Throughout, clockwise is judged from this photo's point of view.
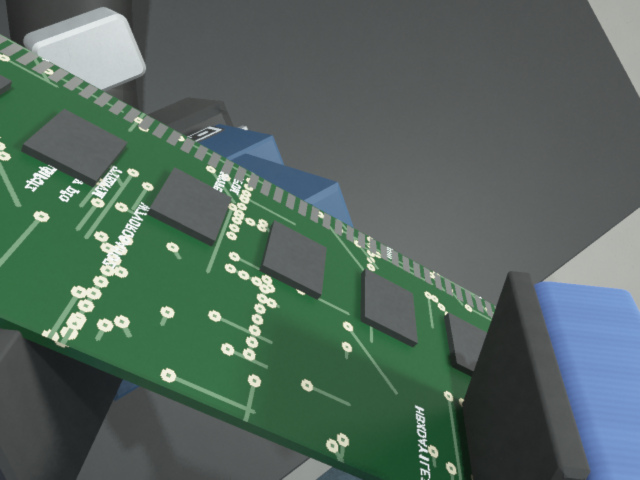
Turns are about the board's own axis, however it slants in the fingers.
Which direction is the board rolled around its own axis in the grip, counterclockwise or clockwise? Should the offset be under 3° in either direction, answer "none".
clockwise
